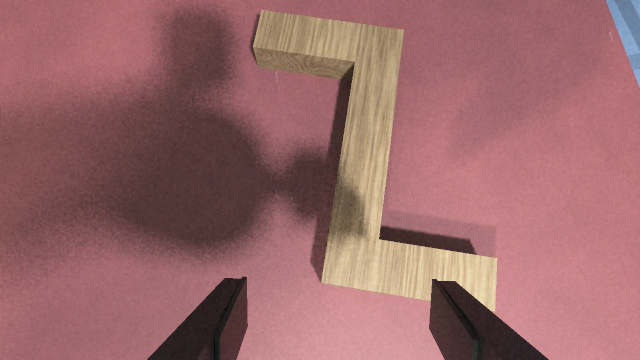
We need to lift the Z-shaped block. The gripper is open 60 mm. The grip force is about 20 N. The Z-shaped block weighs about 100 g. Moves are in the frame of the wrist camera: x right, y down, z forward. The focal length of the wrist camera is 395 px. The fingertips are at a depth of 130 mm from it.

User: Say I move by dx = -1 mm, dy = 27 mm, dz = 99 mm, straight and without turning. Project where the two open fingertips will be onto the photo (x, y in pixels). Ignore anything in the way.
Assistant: (277, 295) and (381, 296)

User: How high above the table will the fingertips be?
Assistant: -6 mm

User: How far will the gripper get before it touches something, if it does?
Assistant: About 74 mm
